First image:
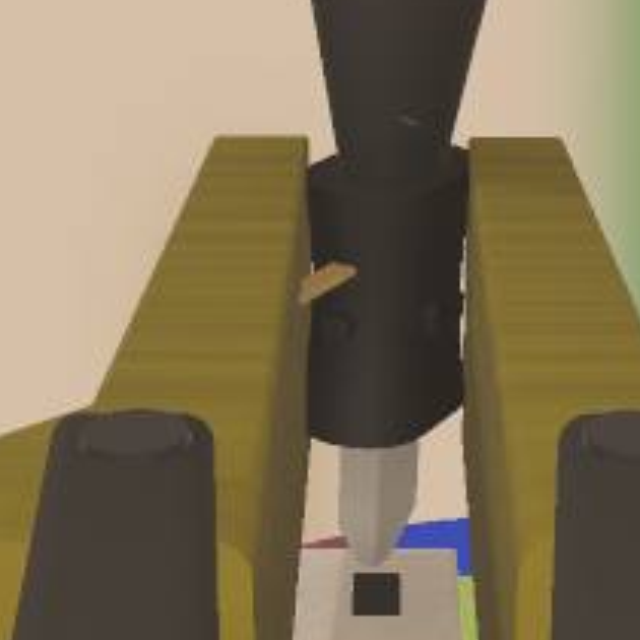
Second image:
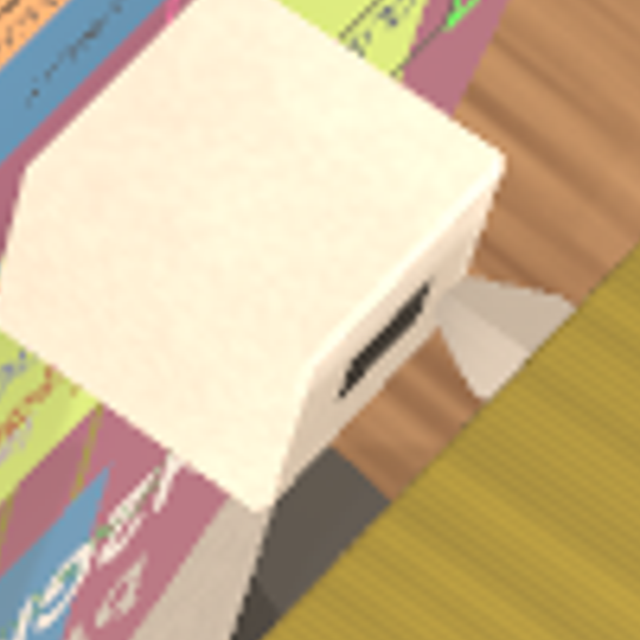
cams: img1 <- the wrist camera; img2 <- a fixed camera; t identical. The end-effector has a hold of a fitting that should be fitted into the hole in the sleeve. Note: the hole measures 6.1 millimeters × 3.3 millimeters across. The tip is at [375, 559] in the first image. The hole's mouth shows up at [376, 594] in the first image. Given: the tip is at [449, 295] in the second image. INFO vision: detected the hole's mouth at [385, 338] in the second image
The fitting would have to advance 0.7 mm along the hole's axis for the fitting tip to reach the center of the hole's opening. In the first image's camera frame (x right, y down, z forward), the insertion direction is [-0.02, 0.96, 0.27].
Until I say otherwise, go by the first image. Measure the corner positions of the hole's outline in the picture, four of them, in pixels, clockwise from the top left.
[353, 573], [399, 572], [400, 616], [351, 616]
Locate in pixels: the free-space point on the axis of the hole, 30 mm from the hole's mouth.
[378, 175]
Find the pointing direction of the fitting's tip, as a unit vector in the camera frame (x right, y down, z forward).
[-0.05, 0.96, 0.27]
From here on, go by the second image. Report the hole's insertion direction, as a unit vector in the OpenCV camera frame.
[-0.76, -0.56, 0.33]
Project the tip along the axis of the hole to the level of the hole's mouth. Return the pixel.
[435, 285]
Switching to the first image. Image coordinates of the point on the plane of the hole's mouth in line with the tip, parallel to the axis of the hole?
[375, 569]
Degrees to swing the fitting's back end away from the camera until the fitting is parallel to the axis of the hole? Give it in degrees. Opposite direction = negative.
0
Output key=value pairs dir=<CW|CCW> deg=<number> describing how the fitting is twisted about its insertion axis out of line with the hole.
dir=CW deg=28
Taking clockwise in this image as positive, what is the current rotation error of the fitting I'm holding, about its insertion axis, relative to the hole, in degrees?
+28°
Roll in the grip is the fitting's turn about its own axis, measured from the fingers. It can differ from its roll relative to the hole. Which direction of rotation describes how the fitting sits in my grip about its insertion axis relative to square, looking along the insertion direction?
Clockwise
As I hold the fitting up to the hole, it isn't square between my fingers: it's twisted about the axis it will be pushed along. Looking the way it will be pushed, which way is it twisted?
Clockwise
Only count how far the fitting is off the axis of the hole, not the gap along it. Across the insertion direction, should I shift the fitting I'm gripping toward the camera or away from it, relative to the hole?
I should shift it toward the camera.
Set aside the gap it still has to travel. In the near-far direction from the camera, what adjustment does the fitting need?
Move it nearer the camera.
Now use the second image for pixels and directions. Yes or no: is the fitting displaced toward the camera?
No
